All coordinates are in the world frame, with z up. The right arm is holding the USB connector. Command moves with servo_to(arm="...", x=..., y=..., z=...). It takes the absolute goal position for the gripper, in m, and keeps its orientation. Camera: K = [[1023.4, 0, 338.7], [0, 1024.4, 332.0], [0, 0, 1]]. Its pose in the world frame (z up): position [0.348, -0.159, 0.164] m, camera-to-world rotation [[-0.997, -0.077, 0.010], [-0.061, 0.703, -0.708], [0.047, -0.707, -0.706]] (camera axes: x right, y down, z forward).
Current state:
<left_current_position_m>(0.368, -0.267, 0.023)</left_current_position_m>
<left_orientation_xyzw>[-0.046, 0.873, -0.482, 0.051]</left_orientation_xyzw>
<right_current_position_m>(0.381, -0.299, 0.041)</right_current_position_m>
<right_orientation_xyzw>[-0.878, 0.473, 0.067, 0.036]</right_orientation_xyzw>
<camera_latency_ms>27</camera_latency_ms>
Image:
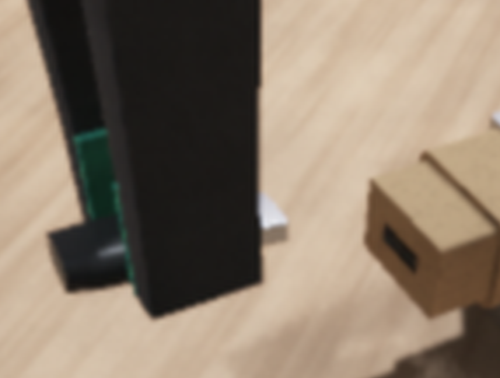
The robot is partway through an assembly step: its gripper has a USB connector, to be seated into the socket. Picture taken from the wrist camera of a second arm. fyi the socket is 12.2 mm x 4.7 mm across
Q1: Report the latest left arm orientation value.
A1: [-0.046, 0.873, -0.482, 0.051]
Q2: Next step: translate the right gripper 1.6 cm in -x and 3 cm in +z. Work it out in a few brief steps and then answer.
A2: Now at (0.381, -0.299, 0.041)
Move by (-0.016, 0.000, 0.030)
x: 0.381 - 0.016 = 0.365
y: -0.299 + 0.000 = -0.299
z: 0.041 + 0.030 = 0.071
Answer: servo_to(arm="right", x=0.365, y=-0.299, z=0.071)
